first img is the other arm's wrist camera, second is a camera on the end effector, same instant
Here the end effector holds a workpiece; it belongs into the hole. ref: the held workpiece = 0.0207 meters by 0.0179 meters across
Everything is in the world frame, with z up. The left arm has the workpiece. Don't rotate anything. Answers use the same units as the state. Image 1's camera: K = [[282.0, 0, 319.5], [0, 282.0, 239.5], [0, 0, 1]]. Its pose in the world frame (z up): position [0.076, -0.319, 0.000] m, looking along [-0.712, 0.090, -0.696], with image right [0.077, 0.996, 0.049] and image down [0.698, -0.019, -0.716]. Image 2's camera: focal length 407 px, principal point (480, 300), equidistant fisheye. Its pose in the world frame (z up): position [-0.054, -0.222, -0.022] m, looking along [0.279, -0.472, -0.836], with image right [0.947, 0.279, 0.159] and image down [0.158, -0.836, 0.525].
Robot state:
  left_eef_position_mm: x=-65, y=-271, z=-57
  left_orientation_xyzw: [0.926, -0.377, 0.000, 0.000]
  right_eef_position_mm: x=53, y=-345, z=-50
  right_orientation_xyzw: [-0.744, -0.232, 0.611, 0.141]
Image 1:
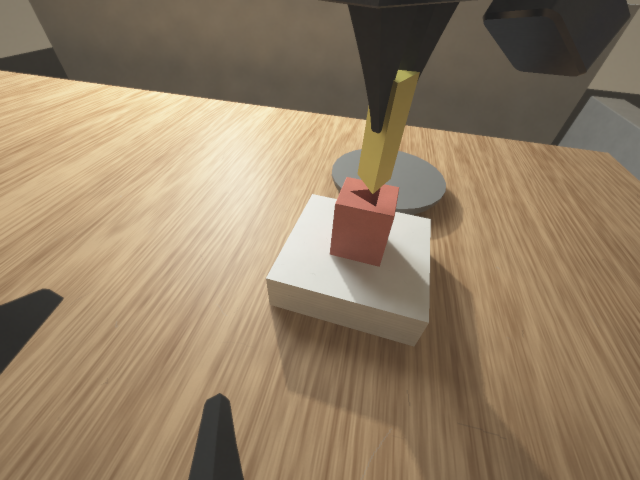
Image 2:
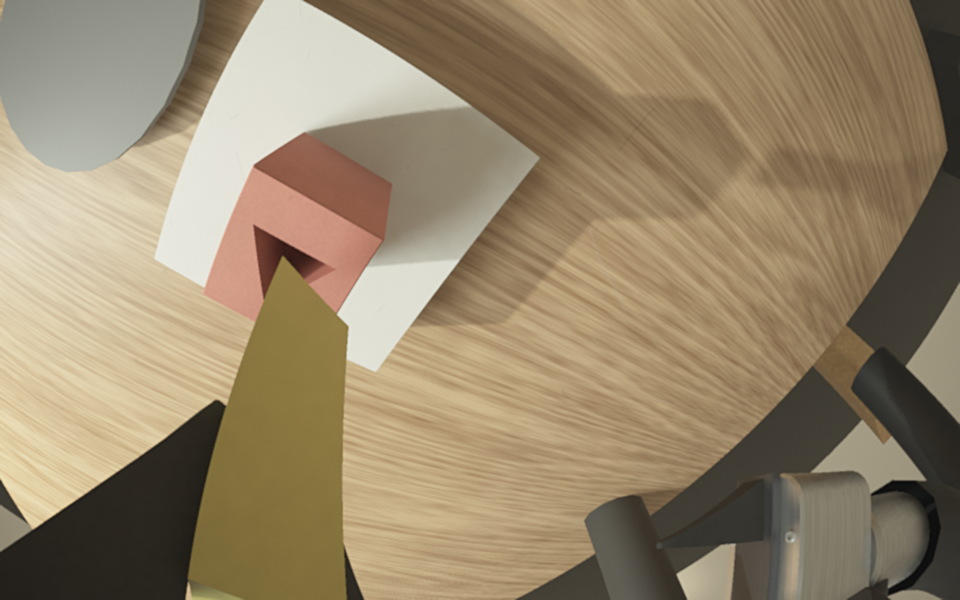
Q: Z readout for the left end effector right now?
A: -57 mm
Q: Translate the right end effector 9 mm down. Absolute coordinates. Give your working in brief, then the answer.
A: Now at x=53, y=-345, z=-50
Move by x=0, y=0, z=-9
x: 53 + 0 = 53
y: -345 + 0 = -345
z: -50 - 9 = -59
Final answer: x=53, y=-345, z=-59
